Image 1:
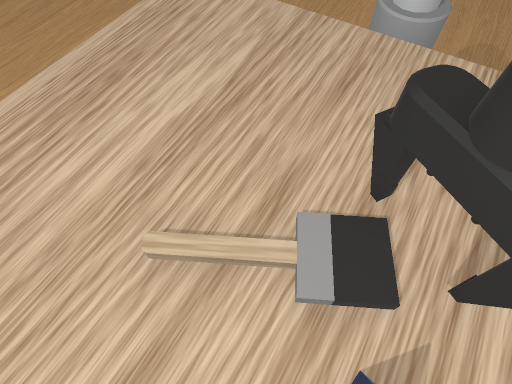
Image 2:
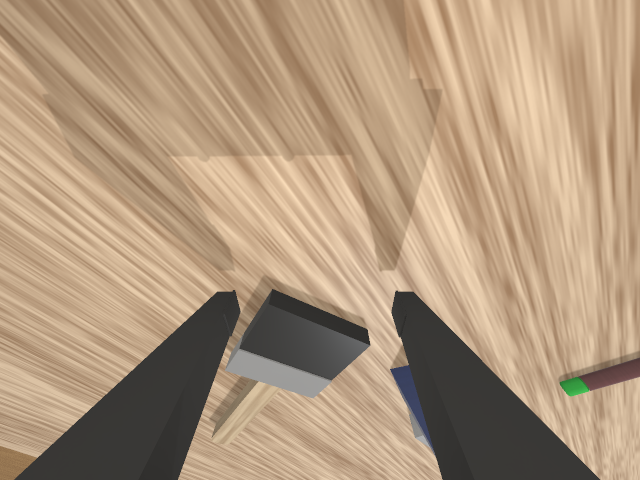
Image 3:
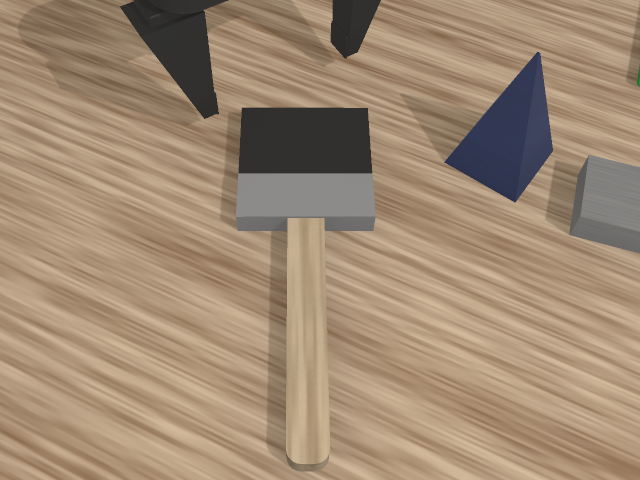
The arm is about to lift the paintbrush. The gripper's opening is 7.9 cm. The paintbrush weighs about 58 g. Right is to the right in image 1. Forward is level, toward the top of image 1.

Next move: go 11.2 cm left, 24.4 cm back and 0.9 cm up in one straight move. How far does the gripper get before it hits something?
All the way
